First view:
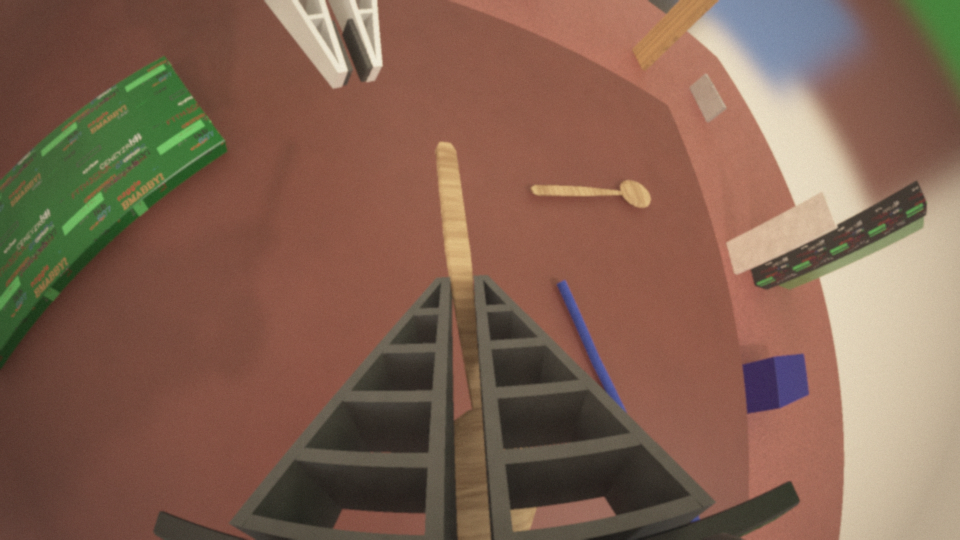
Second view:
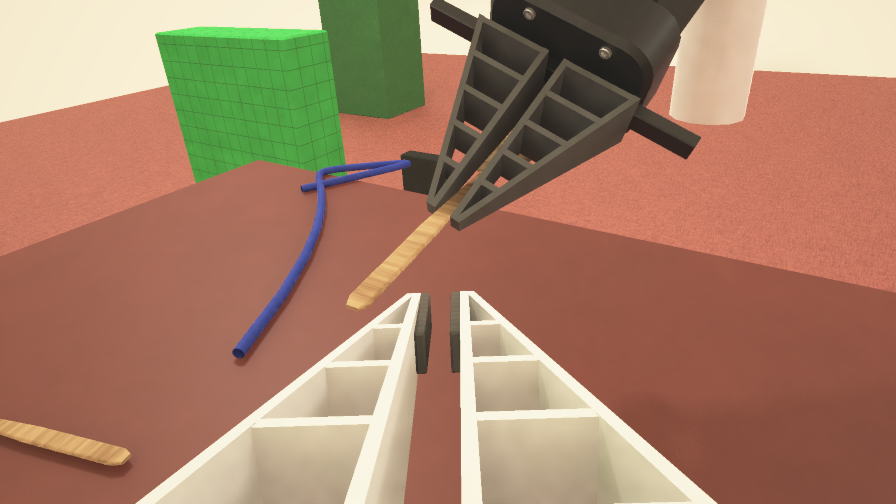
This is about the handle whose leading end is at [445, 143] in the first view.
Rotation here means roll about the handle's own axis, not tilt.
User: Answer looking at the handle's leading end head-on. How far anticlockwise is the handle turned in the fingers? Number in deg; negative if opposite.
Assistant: 18
